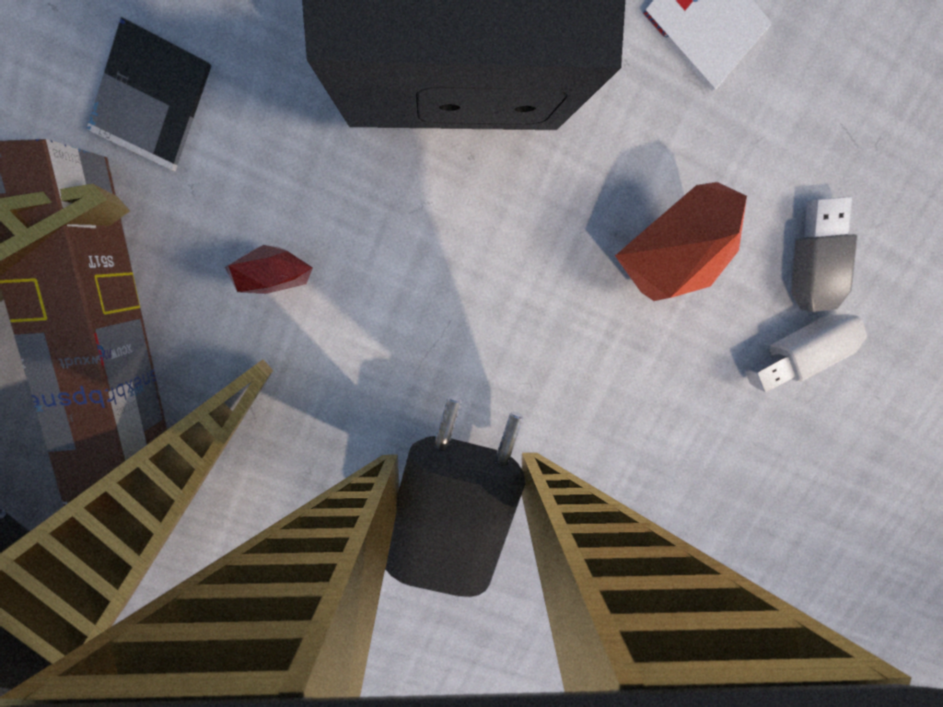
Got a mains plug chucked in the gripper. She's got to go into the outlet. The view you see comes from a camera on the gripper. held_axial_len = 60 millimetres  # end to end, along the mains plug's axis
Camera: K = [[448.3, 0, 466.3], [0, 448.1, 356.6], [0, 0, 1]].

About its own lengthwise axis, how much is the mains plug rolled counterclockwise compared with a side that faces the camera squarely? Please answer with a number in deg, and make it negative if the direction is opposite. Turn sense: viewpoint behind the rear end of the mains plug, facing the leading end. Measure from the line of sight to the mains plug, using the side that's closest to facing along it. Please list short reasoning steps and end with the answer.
Across its leading end, its midline runs from (447, 396) to (523, 415)
Square to the camera, that would run from (448, 394) to (524, 418)
So it's rolled about 9° clockwise
=> -9
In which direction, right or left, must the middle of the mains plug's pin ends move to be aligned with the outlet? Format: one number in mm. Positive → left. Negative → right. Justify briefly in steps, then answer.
Leading end at (486, 406), outlet at (487, 108)
Gap along the axis ≈ 79.0 mm
Pushed straight in, it lands at (487, 109)
Its miss has a component of 0.5 px left
Scale that way ≈ 3.98 px/mm
Offset = 0.5 / 3.98 = 0.1 mm
=> -0.1
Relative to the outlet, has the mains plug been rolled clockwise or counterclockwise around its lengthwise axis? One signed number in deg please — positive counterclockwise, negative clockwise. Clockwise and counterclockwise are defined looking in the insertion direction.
4
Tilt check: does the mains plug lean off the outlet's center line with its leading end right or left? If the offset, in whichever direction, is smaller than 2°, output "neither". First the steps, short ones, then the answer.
Leading end at (486, 406)
50 mm back along its center line: (442, 545)
If it were straight, that would be at (485, 555)
The difference has a component of 43.0 px left
At about 3.12 px/mm, that's 43.0 / 3.12 = 13.8 mm
Its rear end leans asin(13.8 / 50) = 16° that way, so its leading end points right
=> right
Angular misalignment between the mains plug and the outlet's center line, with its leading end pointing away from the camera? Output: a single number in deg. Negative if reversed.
-2
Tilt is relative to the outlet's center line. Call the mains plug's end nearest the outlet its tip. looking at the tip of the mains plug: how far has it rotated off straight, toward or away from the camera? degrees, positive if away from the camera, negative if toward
-2°
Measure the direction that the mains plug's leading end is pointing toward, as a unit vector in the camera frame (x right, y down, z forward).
[0.27, -0.93, -0.26]
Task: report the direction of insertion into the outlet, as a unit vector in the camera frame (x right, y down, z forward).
[-0.01, -0.97, -0.23]
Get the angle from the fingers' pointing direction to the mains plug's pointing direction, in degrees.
93
